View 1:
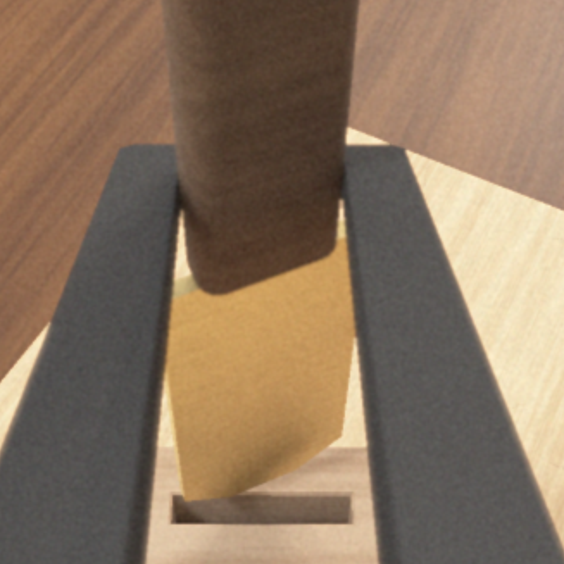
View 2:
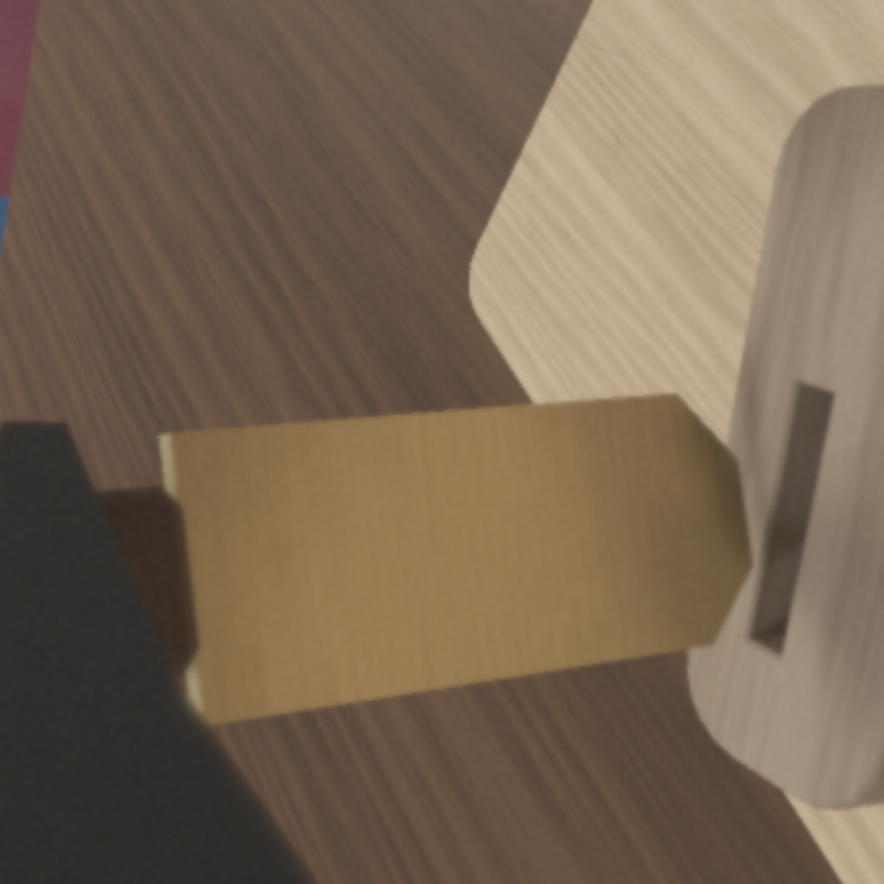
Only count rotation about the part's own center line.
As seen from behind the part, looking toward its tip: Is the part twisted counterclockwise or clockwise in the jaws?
counterclockwise
